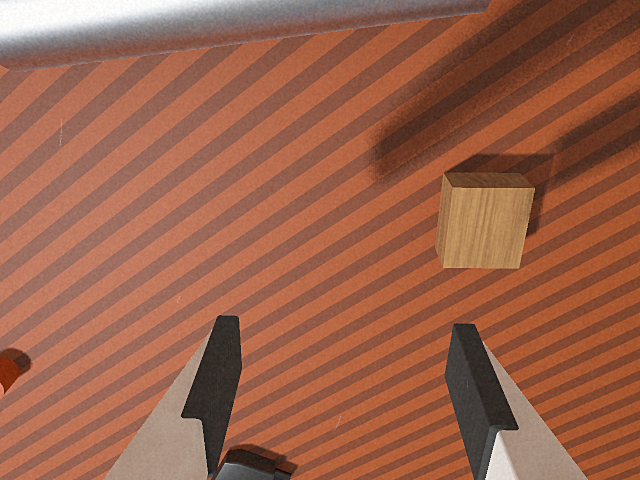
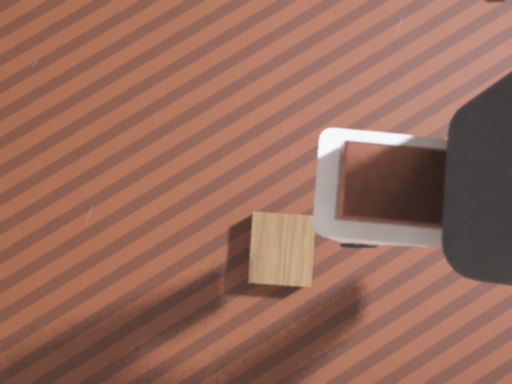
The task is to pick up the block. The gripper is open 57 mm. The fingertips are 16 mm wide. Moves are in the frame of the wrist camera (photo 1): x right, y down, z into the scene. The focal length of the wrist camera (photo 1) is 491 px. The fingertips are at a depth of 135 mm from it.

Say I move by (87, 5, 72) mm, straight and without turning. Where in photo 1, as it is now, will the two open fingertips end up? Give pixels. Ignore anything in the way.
(474, 318) and (610, 322)

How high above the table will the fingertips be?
6 mm

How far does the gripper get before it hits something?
All the way

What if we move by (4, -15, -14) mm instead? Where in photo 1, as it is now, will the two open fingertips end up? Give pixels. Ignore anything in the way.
(247, 294) and (477, 302)

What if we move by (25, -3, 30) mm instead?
(329, 315) and (499, 321)

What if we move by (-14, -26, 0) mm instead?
(191, 249) and (398, 256)

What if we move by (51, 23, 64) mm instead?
(393, 367) and (534, 372)

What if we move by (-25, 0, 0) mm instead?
(152, 343) and (358, 350)

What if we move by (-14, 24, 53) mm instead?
(226, 376) and (375, 381)

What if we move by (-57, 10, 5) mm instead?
(44, 374) and (242, 381)
